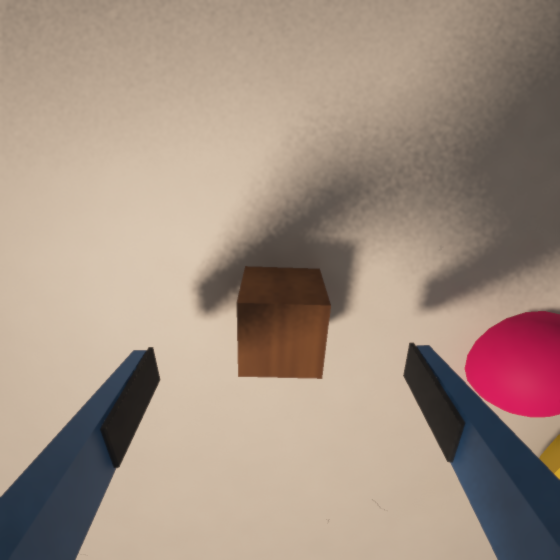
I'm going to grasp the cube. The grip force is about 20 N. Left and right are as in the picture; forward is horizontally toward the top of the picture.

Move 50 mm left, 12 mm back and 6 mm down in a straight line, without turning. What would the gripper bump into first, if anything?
The cube
